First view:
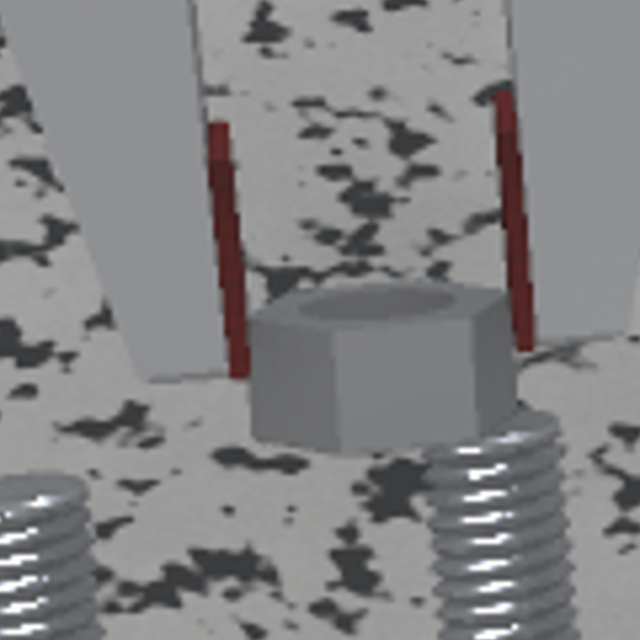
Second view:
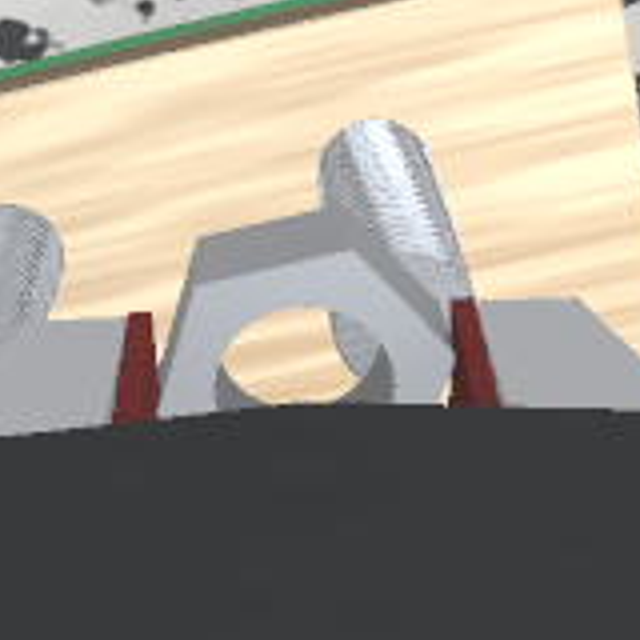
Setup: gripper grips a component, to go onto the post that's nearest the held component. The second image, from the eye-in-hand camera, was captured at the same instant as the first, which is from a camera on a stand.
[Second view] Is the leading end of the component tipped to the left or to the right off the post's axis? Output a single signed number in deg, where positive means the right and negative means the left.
-2
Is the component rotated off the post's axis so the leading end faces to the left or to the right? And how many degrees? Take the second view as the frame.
left, 2°
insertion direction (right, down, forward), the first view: [0.10, 0.96, 0.26]
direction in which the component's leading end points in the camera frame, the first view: [0.07, 0.96, 0.26]
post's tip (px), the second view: (406, 327)
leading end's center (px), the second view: (298, 333)
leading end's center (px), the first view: (385, 427)
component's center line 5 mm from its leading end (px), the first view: (381, 355)
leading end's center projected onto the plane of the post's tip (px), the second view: (298, 330)
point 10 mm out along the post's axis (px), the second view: (420, 394)
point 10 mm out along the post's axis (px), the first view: (476, 279)
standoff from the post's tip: 0 mm
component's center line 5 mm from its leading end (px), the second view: (301, 365)
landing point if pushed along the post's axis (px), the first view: (386, 433)
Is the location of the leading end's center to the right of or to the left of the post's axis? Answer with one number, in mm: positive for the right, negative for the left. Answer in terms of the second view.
-7
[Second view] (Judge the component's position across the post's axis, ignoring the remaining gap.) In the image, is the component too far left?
Yes
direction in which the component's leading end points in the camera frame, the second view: [-0.07, -0.39, 0.92]
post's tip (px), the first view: (489, 424)
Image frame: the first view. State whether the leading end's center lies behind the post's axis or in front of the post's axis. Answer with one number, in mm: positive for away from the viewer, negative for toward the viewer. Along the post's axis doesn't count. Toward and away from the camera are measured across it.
0
